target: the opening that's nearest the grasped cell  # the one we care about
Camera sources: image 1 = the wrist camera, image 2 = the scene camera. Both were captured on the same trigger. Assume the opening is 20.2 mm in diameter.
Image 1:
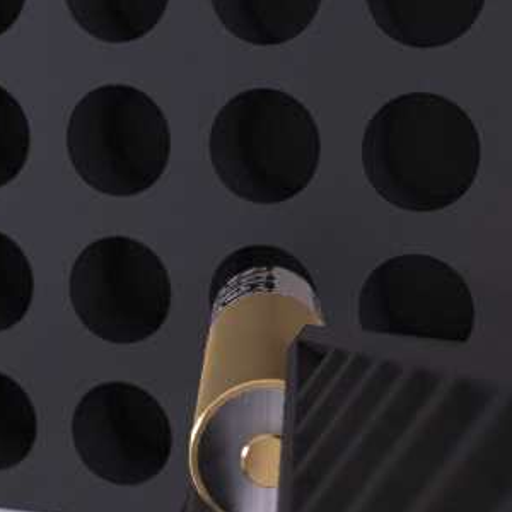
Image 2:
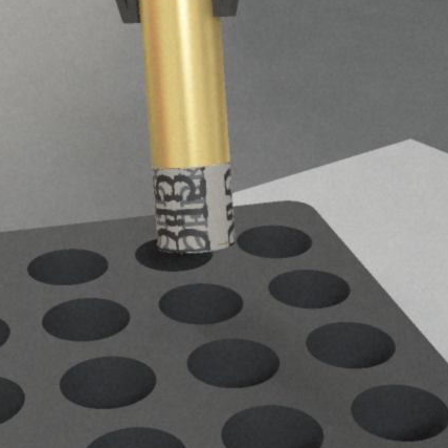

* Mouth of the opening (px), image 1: (262, 300)
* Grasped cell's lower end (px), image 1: (267, 319)
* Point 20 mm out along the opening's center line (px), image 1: (226, 326)
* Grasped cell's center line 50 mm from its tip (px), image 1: (268, 415)
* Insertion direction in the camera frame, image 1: [0.26, -0.16, 0.95]
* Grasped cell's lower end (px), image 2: (196, 246)
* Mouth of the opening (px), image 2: (201, 303)
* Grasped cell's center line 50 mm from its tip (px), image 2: (181, 31)
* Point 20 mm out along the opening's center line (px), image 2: (200, 226)
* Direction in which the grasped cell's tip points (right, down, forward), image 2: [0.06, 0.99, 0.15]
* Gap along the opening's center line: 12.7 mm
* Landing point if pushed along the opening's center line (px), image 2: (197, 294)
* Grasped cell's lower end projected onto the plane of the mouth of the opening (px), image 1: (288, 303)
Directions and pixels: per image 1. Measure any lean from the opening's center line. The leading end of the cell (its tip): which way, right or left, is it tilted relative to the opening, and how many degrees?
Left, 17.1°
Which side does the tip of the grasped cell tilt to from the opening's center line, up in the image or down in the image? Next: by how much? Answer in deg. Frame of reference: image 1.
Up, 0.8°
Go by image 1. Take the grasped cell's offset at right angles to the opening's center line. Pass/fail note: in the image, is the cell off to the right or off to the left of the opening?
Off to the right
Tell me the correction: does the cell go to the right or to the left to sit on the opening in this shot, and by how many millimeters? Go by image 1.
To the left, 4.6 millimeters
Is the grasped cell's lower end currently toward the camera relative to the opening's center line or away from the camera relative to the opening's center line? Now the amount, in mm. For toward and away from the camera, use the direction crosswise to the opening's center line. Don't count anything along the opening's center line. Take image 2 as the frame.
Away, 4.5 mm
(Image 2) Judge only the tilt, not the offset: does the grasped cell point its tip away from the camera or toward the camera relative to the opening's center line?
Toward
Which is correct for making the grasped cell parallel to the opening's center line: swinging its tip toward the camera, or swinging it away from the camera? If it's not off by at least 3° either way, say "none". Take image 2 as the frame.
Away
